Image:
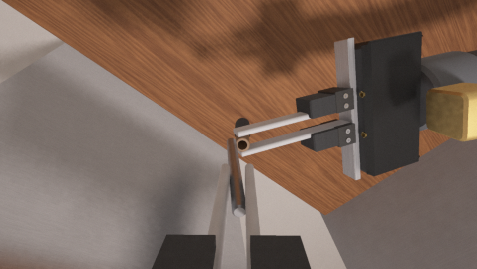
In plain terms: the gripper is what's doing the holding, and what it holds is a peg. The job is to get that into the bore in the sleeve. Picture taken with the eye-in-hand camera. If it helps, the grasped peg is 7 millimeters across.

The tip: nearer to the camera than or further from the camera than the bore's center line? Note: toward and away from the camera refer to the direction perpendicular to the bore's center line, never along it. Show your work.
Tip at [231, 141], bore at [242, 145]
Gap along the axis ≈ 4.7 mm
Pushed straight in, it lands at [231, 139]
Its miss has a component of 4.9 px nearer to the camera
Scale that way ≈ 1.25 px/mm
Offset = 4.9 / 1.25 = 3.9 mm
=> Nearer
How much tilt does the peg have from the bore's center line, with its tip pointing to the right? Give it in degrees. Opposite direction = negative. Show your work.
Tip at [231, 141]
50 mm back along its center line: [235, 181]
If it were straight, that would be at [227, 174]
The difference has a component of 9.3 px to the right
At about 1.87 px/mm, that's 9.3 / 1.87 = 5.0 mm
Its tail end leans asin(5.0 / 50) = 6° that way, so its tip points to the left
=> -6
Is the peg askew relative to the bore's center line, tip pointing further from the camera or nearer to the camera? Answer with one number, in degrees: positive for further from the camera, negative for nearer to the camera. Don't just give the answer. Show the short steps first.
Tip at [231, 141]
50 mm back along its center line: [235, 181]
If it were straight, that would be at [227, 174]
The difference has a component of 6.7 px further from the camera
At about 1.67 px/mm, that's 6.7 / 1.67 = 4.0 mm
Its tail end leans asin(4.0 / 50) = 5° that way, so its tip points nearer to the camera
=> -5
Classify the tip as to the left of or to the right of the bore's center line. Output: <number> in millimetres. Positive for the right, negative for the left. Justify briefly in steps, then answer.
Tip at [231, 141], bore at [242, 145]
Gap along the axis ≈ 4.7 mm
Pushed straight in, it lands at [231, 139]
Its miss has a component of 11.2 px to the left
Scale that way ≈ 1.33 px/mm
Offset = 11.2 / 1.33 = 8.4 mm
=> -8.4
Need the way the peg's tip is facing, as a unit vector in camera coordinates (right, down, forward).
[-0.07, -0.40, 0.92]
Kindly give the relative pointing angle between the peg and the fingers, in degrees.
8 degrees
